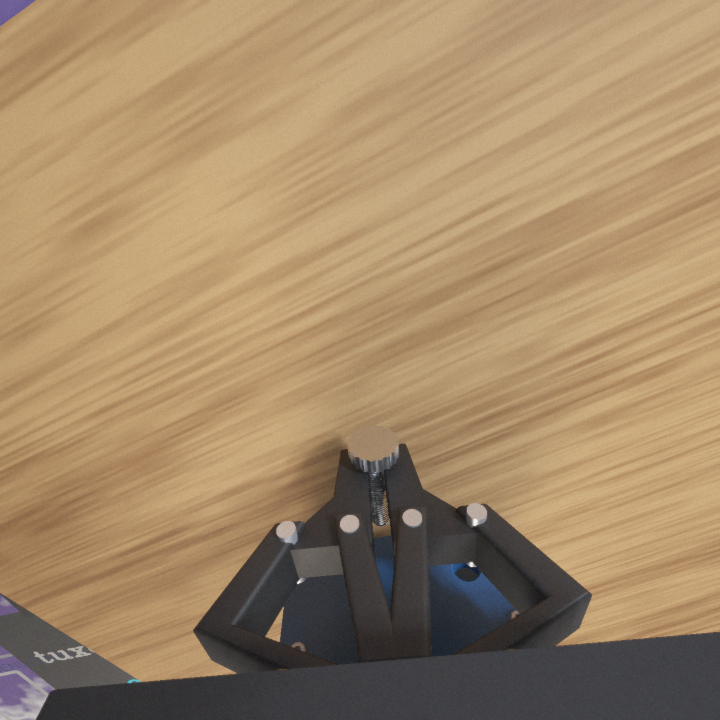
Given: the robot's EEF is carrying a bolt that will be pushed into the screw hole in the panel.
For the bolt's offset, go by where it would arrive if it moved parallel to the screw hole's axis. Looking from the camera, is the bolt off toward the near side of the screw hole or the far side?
Far side

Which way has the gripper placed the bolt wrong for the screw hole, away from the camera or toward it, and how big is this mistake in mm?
Away from the camera, 11.9 mm.

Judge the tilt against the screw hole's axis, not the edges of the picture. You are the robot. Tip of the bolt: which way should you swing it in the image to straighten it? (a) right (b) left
a

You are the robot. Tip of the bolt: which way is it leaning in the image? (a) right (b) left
b

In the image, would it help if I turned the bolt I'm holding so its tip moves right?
Yes

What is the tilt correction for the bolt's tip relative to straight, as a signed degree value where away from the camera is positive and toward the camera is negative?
-3°

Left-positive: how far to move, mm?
-24.3 mm
